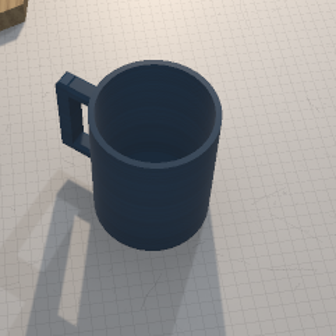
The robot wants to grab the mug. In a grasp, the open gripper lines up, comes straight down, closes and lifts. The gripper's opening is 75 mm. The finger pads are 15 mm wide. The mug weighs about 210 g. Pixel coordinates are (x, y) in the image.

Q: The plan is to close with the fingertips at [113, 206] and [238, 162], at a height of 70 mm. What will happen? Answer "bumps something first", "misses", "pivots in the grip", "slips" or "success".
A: slips
